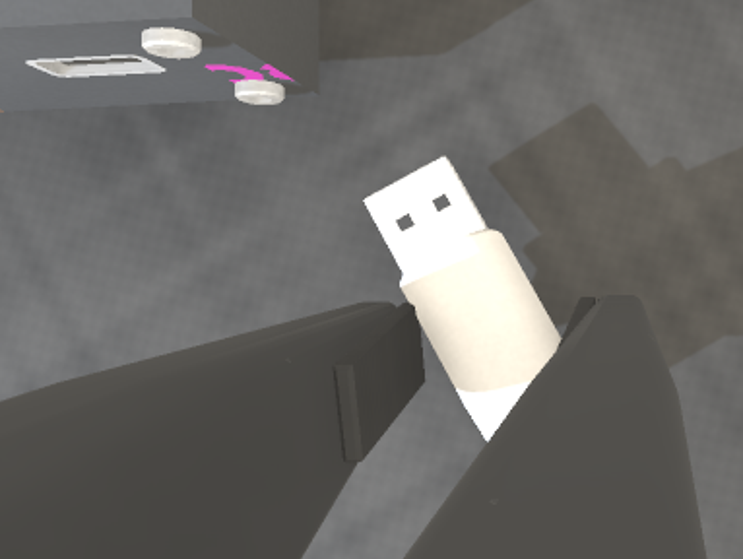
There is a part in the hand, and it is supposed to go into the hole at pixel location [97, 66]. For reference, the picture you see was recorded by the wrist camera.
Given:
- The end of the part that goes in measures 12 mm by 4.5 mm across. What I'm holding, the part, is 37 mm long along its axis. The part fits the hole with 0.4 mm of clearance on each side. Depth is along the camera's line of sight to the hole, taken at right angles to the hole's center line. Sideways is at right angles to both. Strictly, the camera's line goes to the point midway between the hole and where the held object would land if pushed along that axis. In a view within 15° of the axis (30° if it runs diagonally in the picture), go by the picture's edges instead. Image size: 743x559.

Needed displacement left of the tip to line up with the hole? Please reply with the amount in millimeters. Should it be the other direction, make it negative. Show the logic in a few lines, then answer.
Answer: Tip at x=408, y=182, hole at x=97, y=66
Gap along the axis ≈ 12.5 mm
Pushed straight in, it lands at x=407, y=89
Its miss has a component of 310.5 px right
Scale that way ≈ 8.59 px/mm
Offset = 310.5 / 8.59 = 36.1 mm
So: 36.1
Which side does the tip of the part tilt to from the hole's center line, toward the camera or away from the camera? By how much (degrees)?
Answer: 19° away
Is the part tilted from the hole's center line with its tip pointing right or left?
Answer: Left
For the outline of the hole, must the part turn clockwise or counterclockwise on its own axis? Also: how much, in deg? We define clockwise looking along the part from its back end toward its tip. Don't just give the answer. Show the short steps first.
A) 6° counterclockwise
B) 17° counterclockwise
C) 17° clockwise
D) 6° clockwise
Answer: Across its tip, its midline runs from x=367, y=204 to x=448, y=160
Matched to the hole, that would run from x=369, y=205 to x=447, y=158
So it's rolled about 6° clockwise
So: A
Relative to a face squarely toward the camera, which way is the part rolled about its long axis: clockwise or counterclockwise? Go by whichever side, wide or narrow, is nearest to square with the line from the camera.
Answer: Counterclockwise
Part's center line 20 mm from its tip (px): x=478, y=309
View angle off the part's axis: 66°
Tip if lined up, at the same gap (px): x=96, y=168
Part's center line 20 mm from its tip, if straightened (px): x=409, y=333
